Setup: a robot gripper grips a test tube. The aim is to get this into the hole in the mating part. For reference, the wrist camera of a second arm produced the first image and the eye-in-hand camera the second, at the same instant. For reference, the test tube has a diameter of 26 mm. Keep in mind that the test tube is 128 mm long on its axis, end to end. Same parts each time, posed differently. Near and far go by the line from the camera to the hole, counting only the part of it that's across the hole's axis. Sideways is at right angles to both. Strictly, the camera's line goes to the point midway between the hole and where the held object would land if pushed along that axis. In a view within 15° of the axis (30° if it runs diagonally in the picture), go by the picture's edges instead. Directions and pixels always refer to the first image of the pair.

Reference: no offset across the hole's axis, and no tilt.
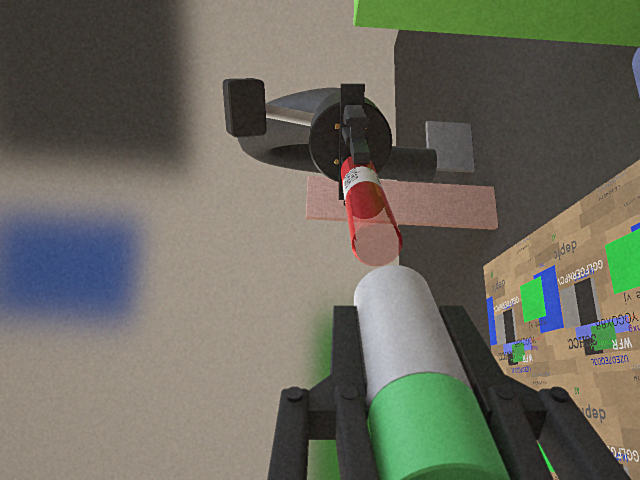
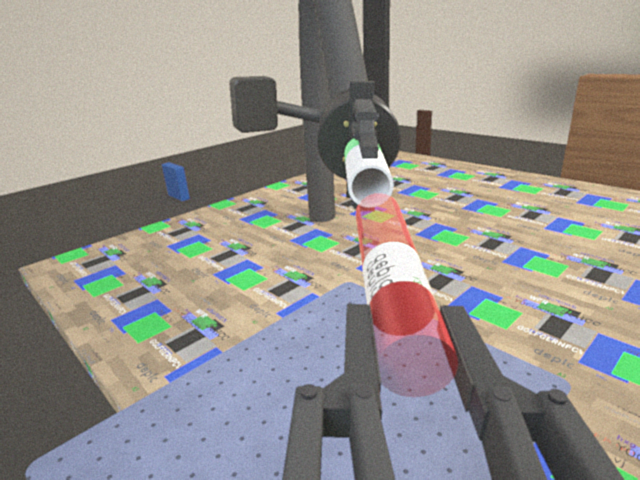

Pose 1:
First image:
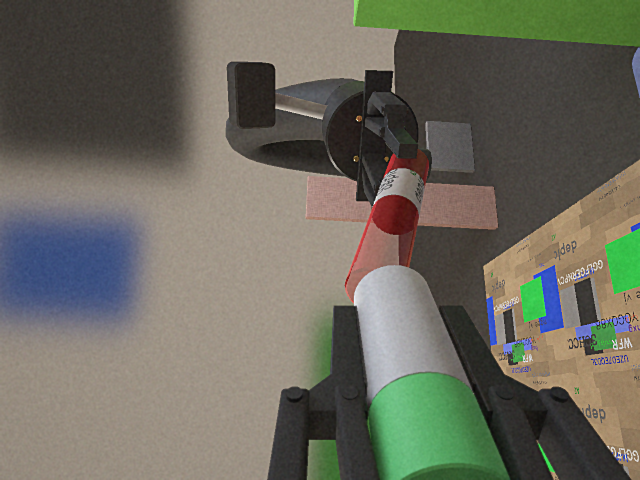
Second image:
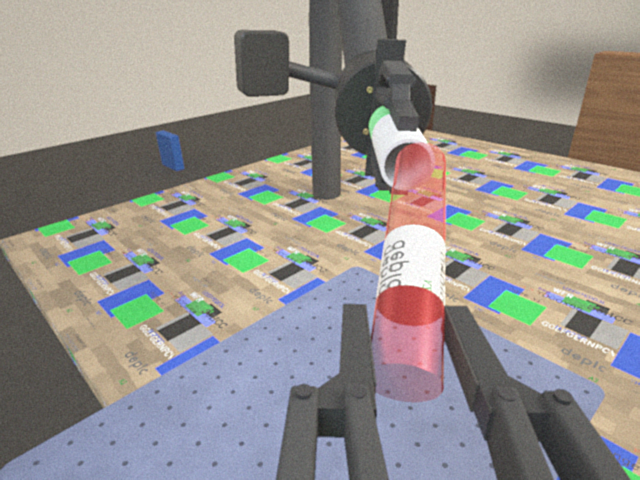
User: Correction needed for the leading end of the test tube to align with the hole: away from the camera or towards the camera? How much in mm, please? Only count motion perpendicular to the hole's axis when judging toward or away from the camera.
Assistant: 3 mm towards

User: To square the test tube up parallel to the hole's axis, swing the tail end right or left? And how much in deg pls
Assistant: 18.4° left
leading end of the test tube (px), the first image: (373, 292)

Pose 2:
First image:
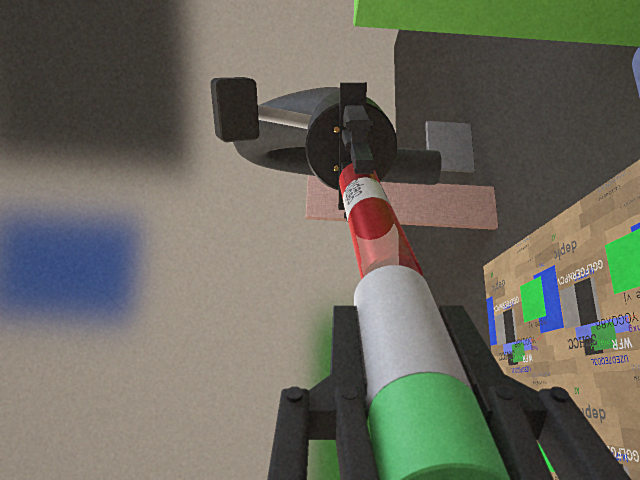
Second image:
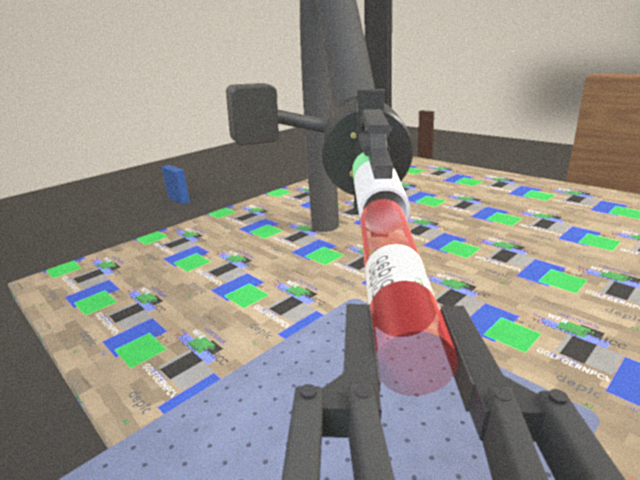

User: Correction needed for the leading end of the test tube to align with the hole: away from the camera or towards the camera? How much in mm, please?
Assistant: 2 mm away

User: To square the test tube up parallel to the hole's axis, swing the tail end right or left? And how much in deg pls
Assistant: 1.6° right
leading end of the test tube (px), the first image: (393, 281)

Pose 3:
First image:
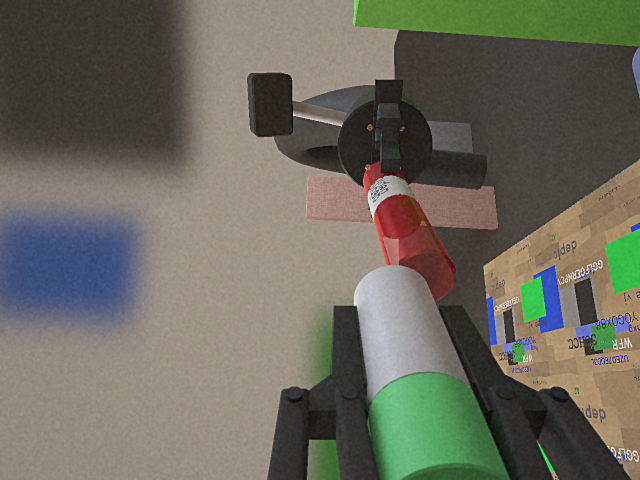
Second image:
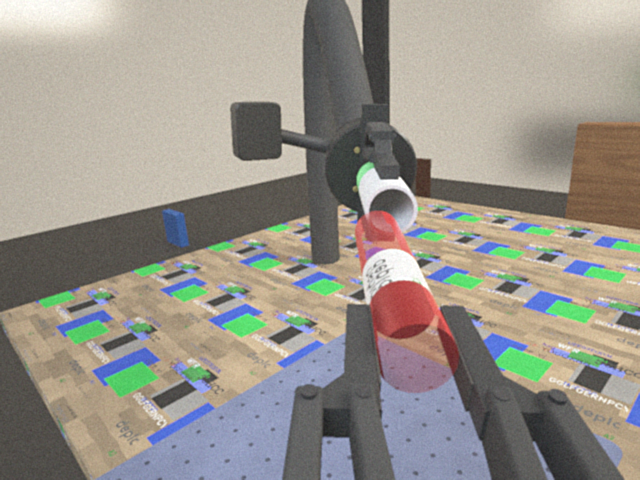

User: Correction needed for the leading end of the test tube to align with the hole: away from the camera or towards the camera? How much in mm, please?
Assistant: 3 mm away

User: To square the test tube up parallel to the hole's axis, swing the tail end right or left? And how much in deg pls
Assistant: 0.0°
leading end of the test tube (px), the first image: (424, 279)

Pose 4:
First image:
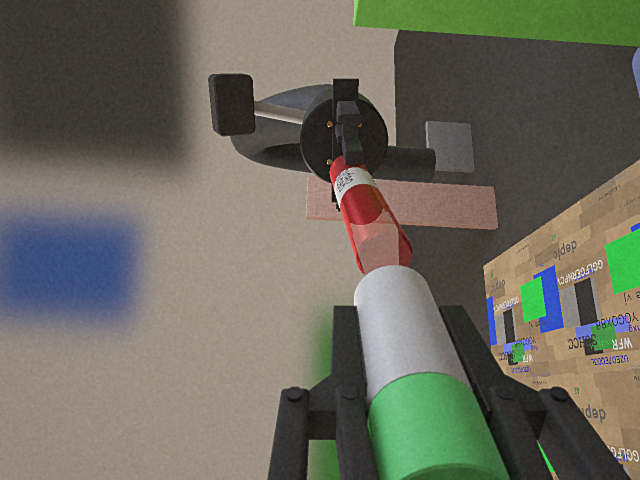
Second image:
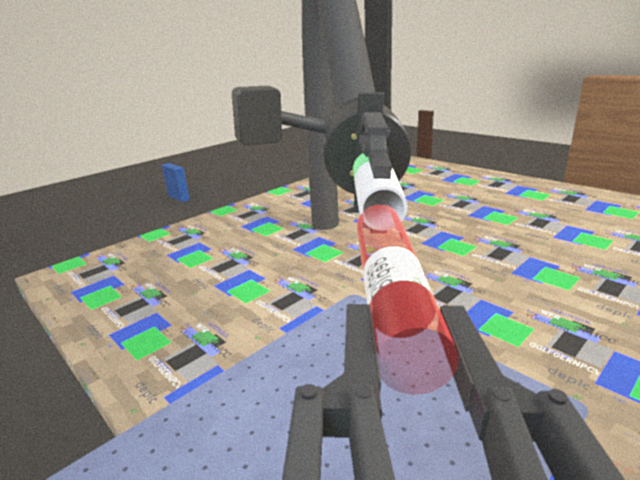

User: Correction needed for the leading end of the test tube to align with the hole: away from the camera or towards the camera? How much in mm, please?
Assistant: 5 mm away

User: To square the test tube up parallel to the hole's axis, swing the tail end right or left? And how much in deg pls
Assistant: 4.0° right
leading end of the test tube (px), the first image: (384, 257)

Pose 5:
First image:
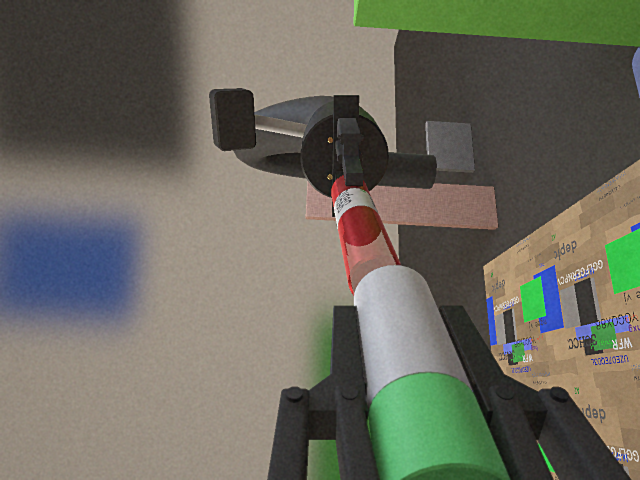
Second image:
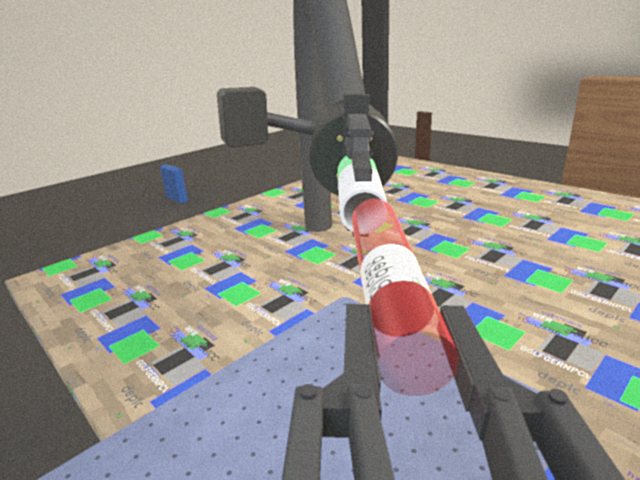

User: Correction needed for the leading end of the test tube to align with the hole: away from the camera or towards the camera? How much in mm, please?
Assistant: 3 mm towards

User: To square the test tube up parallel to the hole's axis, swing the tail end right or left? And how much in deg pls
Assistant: 2.3° right
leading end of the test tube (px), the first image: (376, 281)
